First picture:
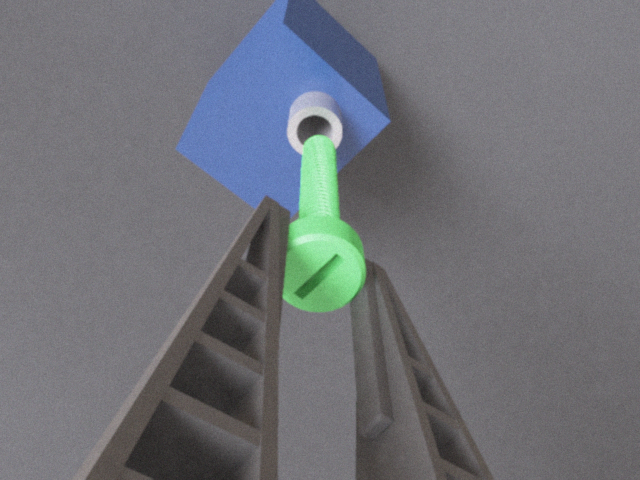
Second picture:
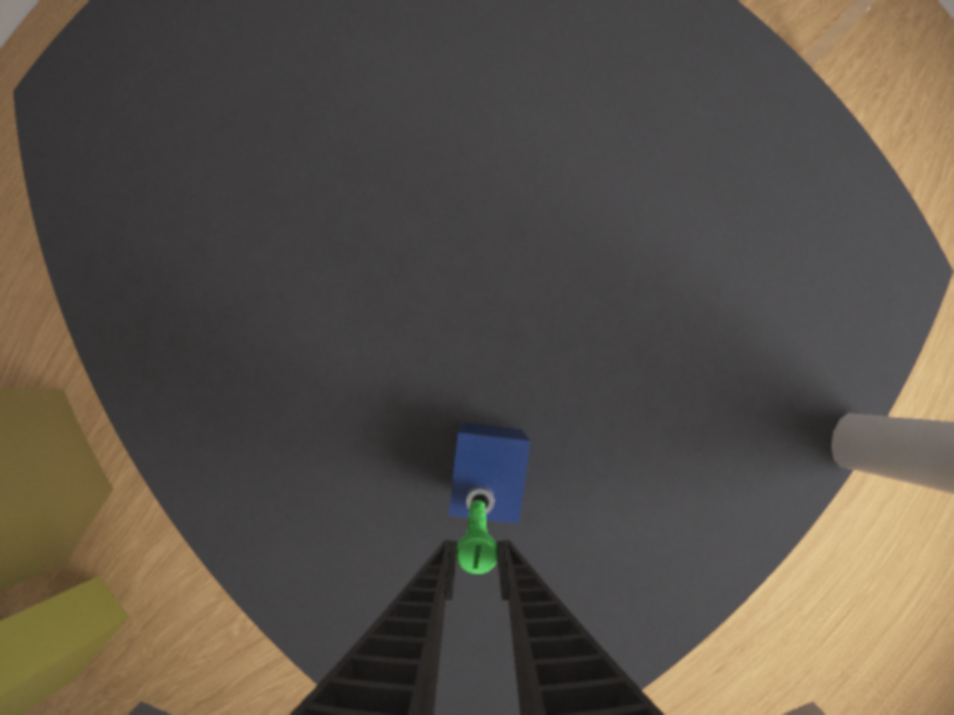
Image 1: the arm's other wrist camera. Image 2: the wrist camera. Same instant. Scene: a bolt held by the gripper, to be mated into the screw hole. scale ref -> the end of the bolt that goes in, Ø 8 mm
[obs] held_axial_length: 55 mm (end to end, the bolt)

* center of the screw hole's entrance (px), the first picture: (314, 132)
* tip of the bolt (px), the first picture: (319, 150)
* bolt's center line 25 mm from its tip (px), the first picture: (319, 195)
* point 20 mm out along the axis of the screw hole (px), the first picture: (313, 168)
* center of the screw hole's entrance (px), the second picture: (480, 502)
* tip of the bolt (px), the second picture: (476, 507)
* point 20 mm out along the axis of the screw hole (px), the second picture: (479, 513)
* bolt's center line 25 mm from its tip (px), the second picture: (476, 526)
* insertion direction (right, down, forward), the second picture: [0.03, 0.05, 1.00]
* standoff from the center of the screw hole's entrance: 9 mm
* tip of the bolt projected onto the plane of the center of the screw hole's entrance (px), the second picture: (477, 502)
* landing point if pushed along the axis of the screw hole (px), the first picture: (319, 134)
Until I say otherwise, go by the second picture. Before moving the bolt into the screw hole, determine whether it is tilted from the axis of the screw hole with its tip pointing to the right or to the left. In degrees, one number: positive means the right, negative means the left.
-2
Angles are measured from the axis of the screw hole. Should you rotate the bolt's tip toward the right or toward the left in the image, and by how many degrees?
Toward the right, 2°
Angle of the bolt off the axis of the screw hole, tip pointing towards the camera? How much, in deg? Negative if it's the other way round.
3
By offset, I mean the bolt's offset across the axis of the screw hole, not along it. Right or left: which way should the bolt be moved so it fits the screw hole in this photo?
right
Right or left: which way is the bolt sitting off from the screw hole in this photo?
left
